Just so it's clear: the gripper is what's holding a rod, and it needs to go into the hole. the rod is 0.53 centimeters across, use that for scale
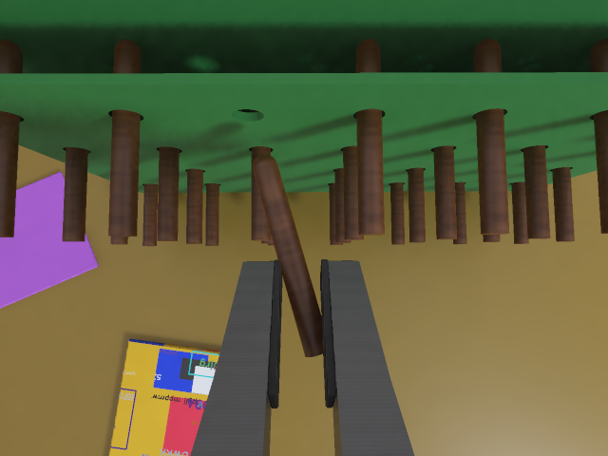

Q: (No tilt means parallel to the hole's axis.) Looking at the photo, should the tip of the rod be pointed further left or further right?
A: It should be pointed further right.
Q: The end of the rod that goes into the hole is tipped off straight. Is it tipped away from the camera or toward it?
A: away
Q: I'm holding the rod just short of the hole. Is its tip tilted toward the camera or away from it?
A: Away from the camera.
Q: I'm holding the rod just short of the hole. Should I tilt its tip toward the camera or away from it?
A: Toward the camera.
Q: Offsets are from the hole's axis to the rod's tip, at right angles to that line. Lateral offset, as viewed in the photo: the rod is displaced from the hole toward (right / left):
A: Right
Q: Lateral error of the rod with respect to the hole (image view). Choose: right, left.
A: Right
